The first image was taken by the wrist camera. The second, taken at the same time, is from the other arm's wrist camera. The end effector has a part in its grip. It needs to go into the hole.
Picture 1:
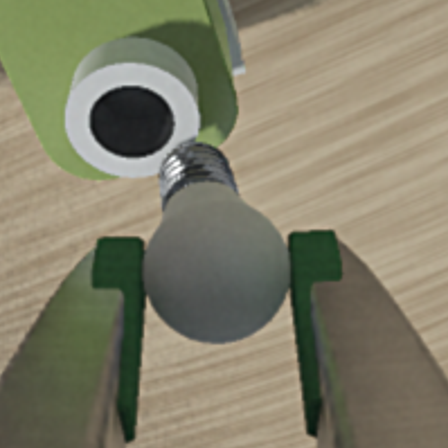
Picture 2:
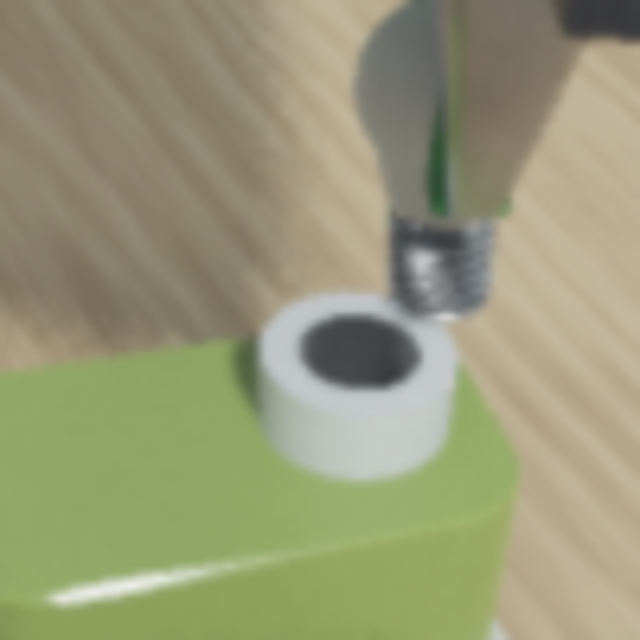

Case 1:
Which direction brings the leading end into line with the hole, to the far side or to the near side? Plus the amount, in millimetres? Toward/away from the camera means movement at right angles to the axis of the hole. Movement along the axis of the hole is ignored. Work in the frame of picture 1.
near side, 9 mm
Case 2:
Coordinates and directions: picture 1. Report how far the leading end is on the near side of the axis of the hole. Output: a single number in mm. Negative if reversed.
-9
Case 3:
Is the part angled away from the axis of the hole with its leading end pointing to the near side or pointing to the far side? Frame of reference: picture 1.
far side
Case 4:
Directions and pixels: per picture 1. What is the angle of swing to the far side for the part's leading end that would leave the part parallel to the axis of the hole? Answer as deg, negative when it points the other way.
-3
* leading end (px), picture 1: [193, 172]
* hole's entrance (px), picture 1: [131, 123]
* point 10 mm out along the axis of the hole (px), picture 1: [128, 160]
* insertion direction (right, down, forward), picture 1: [-0.04, -0.44, 0.90]
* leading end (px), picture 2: [438, 296]
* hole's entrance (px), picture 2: [359, 351]
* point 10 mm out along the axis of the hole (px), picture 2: [366, 275]
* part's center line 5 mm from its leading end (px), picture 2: [440, 256]
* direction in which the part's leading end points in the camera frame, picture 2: [-0.07, 0.81, 0.59]
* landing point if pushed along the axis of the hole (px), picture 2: [437, 301]
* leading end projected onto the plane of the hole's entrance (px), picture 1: [193, 169]
